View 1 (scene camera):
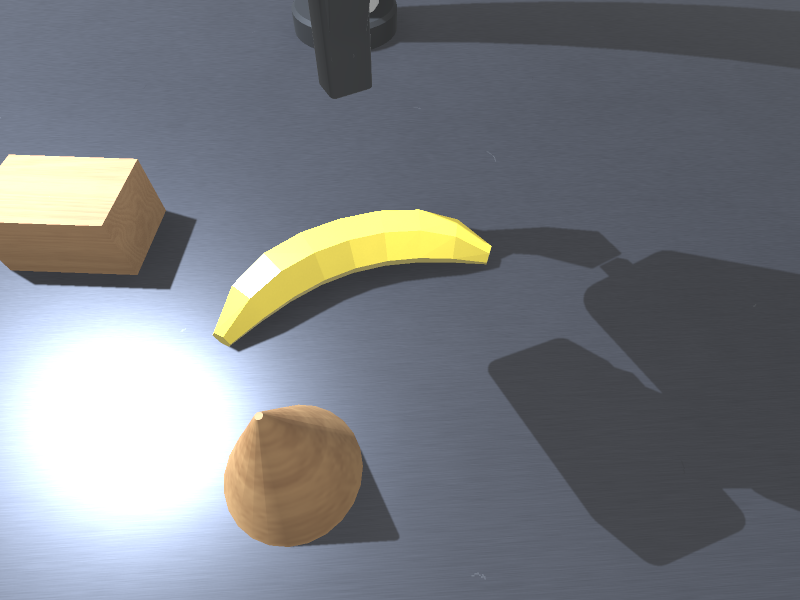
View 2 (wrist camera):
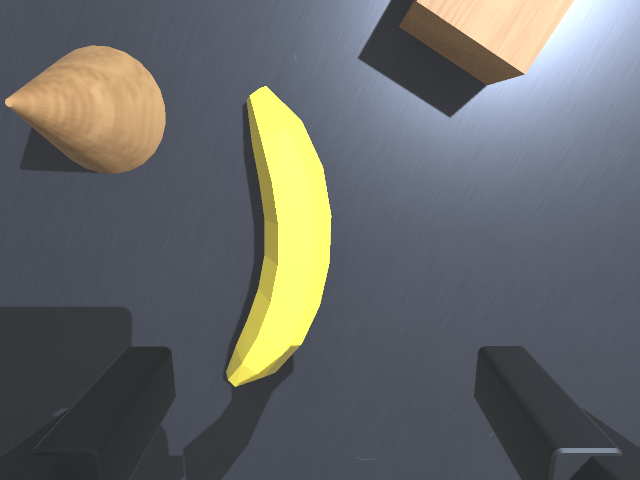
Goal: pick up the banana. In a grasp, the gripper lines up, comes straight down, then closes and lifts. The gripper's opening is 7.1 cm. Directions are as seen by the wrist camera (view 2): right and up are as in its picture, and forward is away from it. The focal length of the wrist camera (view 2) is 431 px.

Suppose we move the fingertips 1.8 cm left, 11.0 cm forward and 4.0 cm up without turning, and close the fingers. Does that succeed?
Yes.

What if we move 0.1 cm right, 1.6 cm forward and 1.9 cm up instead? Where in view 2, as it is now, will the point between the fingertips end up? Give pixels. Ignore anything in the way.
[328, 286]

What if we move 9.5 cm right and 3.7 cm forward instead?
[618, 337]

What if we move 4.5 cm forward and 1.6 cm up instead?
[323, 286]
